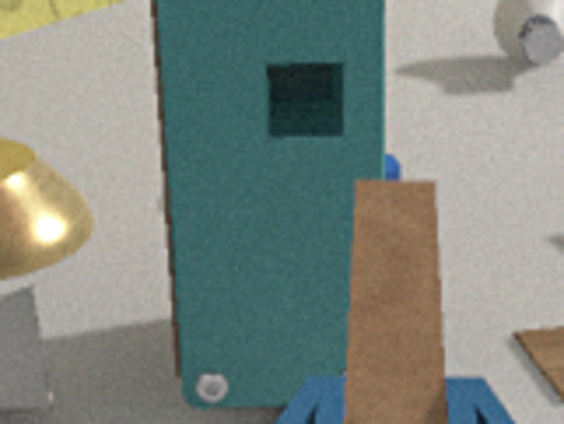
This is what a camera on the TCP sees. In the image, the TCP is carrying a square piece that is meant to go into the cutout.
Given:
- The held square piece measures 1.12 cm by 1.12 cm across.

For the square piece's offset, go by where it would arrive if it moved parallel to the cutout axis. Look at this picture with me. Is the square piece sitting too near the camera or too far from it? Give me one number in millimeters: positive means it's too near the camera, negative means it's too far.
-6.0 mm

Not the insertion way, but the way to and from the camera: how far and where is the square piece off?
6.0 mm too far from the camera

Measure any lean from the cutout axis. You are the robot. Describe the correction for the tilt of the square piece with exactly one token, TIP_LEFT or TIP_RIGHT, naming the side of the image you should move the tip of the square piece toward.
TIP_LEFT

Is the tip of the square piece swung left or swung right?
It's swung right.

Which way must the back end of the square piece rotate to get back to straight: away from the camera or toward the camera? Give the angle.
Toward the camera, 6°

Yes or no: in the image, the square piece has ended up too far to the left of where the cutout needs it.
No
